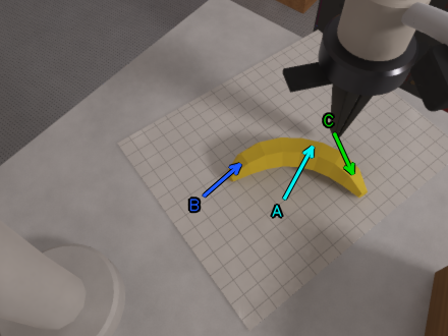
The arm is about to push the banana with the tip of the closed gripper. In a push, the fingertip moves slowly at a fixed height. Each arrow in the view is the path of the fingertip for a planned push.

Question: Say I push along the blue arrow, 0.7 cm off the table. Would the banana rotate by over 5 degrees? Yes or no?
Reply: Yes
